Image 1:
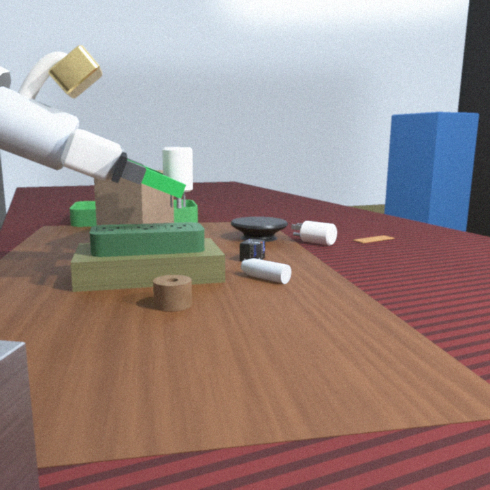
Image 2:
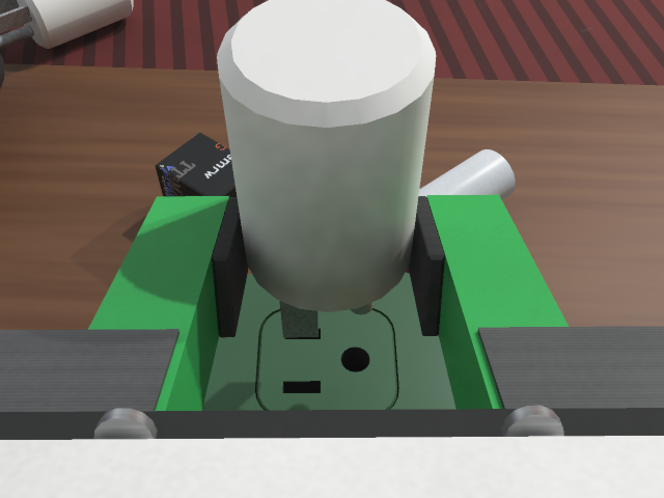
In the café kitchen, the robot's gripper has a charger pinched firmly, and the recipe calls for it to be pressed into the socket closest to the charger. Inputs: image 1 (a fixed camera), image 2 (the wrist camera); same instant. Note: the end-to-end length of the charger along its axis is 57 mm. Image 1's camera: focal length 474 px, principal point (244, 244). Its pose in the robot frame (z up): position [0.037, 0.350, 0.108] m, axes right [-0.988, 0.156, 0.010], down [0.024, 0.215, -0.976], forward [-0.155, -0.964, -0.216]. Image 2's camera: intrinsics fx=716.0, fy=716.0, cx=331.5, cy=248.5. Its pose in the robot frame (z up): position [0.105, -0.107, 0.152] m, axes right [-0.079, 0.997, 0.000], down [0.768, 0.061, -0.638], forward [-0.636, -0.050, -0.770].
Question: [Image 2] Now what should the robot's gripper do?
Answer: It's lined up and straight, so push it straight in.
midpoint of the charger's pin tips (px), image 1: (178, 207)
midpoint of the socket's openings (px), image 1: (178, 226)
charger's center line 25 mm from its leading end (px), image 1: (177, 181)
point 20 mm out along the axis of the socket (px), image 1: (178, 206)
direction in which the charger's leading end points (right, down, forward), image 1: [-0.01, 0.98, 0.21]
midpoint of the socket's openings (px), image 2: (327, 359)
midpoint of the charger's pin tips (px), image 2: (329, 306)
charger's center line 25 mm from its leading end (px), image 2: (328, 215)
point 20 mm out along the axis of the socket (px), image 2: (326, 303)
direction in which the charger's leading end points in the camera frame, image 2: [0.00, 0.64, 0.77]
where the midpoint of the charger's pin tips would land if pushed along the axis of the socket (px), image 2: (329, 359)
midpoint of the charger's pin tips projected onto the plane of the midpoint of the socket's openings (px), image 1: (178, 226)
